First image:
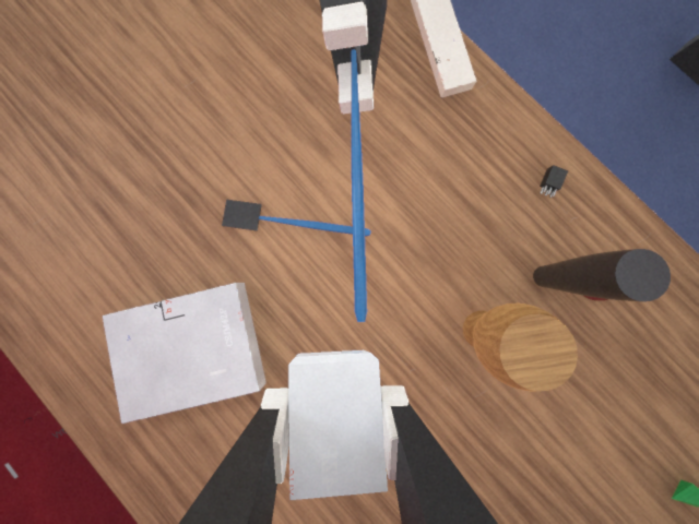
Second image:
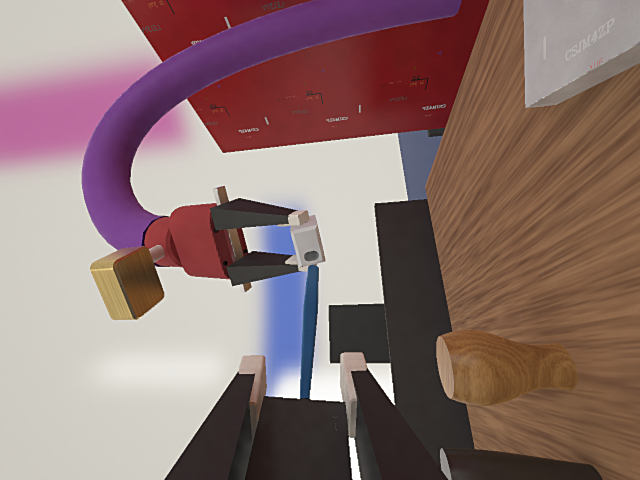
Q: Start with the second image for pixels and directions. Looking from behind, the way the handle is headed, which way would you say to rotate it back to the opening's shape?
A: Counterclockwise.
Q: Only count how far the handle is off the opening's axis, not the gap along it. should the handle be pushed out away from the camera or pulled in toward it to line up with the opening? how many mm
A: pulled in toward the camera, 4 mm
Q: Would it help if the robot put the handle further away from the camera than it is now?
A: No
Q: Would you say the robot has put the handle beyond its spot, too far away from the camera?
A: Yes
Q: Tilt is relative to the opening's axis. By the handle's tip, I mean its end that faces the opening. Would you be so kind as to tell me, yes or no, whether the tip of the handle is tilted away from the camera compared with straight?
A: No
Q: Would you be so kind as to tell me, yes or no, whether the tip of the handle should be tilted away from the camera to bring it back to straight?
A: Yes
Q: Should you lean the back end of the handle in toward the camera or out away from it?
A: toward
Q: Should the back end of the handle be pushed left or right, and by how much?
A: Right, 3.7°
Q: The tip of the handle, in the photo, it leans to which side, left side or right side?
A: right
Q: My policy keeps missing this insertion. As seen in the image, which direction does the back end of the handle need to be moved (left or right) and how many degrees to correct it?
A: Right, 3.7 degrees
